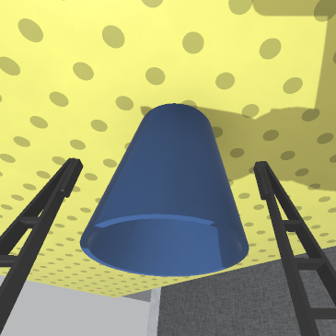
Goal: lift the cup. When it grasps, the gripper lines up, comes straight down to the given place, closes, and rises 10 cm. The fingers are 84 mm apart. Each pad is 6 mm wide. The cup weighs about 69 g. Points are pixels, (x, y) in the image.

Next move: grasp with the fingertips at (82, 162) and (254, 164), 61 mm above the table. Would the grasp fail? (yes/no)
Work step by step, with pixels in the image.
Way in: clear.
The fingers overlap it by 29 mm from their tips.
They meet a corner or a slope.
That's too steep for friction to hold.
Answer: yes
